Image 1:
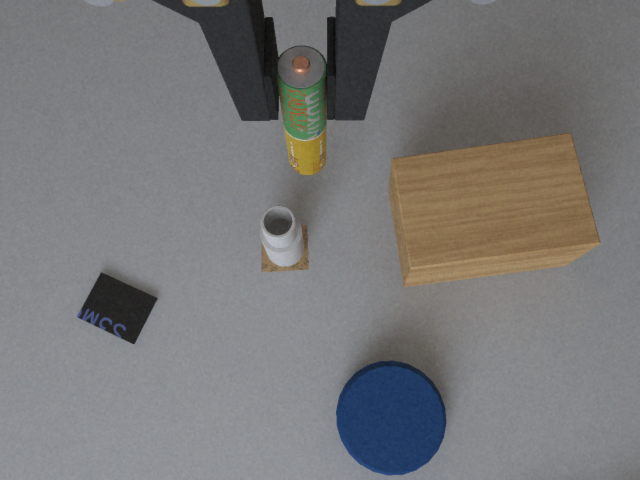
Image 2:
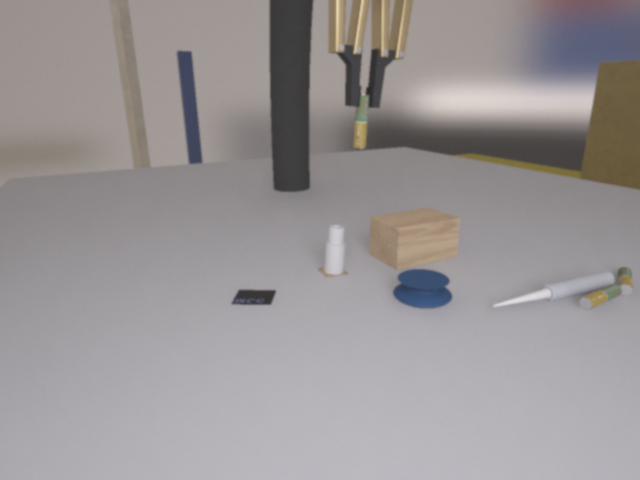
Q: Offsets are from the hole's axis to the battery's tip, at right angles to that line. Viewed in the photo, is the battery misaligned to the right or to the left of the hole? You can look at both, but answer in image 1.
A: Right

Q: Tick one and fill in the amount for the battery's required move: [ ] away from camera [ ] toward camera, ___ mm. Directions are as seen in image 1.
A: Away from camera, 6.5 mm
